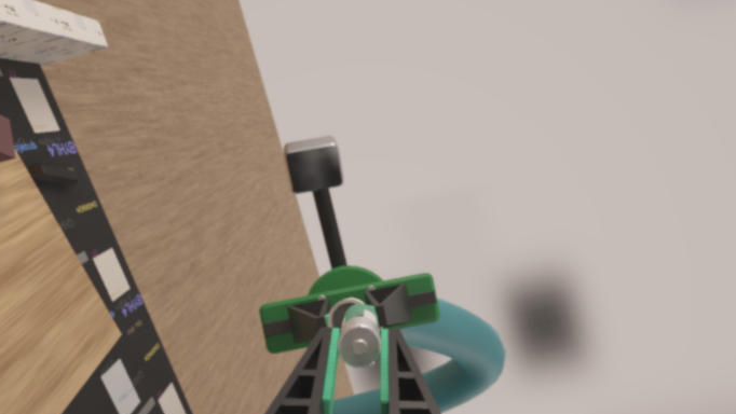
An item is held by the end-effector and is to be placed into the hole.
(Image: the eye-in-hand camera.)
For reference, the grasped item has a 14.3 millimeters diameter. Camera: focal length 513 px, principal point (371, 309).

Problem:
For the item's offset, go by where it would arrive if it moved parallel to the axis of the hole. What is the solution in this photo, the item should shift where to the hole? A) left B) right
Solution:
A

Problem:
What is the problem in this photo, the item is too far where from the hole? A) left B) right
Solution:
B

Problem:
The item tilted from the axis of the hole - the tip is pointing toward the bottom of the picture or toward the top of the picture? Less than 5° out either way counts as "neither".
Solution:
up

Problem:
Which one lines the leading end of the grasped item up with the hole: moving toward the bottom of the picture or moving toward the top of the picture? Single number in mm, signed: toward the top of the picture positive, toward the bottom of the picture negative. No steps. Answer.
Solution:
0

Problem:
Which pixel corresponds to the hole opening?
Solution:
(349, 320)

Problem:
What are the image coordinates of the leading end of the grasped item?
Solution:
(360, 320)

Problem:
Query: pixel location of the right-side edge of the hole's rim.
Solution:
(367, 320)

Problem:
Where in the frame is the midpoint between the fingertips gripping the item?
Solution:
(360, 338)

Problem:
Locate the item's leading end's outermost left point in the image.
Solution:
(343, 320)

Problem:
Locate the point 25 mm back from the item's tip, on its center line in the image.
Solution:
(360, 331)

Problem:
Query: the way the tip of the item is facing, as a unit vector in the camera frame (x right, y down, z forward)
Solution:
[-0.02, -0.15, 0.99]

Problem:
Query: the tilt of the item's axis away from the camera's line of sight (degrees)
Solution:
10°

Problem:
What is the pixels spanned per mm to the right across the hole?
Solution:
2.4

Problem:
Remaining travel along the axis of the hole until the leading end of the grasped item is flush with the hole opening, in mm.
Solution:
Unclear from nearly end-on: roughly 0 to 9 mm. A look from the side would help.

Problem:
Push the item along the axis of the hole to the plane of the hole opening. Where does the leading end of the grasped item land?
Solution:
(360, 320)

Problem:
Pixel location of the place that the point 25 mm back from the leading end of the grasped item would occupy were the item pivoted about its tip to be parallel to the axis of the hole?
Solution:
(360, 323)
